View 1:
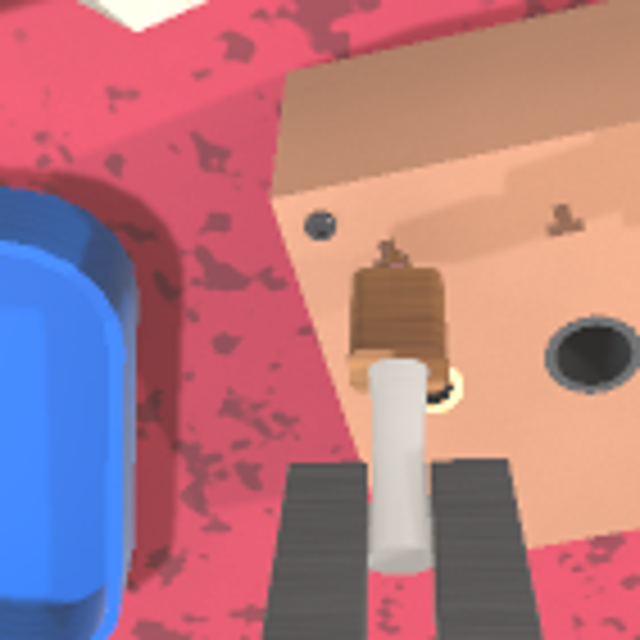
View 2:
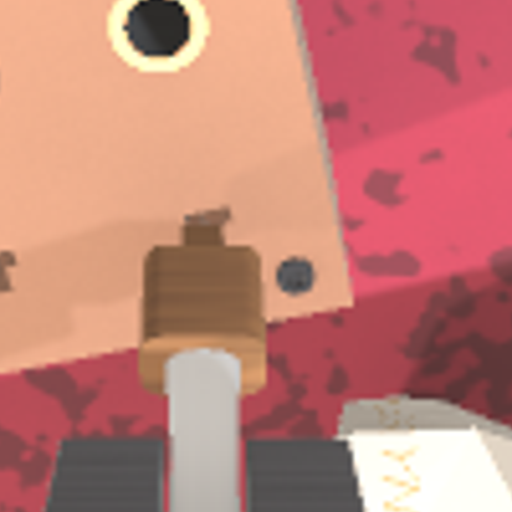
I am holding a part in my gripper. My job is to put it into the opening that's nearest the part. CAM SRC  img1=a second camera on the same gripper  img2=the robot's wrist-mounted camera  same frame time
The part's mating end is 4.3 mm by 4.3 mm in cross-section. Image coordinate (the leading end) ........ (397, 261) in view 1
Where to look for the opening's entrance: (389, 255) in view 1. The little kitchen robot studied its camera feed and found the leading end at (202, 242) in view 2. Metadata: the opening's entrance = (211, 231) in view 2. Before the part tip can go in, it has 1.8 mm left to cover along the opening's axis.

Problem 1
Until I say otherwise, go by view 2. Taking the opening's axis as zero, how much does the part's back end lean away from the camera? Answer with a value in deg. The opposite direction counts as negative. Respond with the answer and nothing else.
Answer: 1
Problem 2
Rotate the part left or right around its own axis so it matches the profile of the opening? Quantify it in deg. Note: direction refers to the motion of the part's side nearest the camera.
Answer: Hard to tell from this view: somewhere between 35° left and 0°. A closer look or another angle would help.
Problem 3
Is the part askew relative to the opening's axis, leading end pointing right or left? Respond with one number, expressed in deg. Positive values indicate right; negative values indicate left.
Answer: 0
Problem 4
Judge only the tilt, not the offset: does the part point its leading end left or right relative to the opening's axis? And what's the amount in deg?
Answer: 0°
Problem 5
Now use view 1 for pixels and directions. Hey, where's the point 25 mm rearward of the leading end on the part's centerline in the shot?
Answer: (398, 383)
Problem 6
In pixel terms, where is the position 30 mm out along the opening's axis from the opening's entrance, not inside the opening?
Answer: (390, 406)
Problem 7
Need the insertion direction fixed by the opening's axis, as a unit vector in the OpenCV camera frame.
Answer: [-0.02, -0.48, 0.88]
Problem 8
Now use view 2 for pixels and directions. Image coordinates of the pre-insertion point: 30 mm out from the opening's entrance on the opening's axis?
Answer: (213, 395)
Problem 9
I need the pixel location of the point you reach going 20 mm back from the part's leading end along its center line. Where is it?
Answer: (203, 350)
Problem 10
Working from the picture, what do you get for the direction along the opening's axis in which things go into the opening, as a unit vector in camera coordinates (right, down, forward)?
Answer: [0.00, -0.51, 0.86]
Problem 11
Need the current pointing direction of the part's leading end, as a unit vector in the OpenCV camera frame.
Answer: [-0.01, -0.53, 0.85]
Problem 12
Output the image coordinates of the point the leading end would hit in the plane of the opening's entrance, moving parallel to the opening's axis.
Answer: (202, 233)
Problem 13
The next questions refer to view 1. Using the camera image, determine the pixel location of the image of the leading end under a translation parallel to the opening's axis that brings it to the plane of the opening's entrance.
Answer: (397, 253)
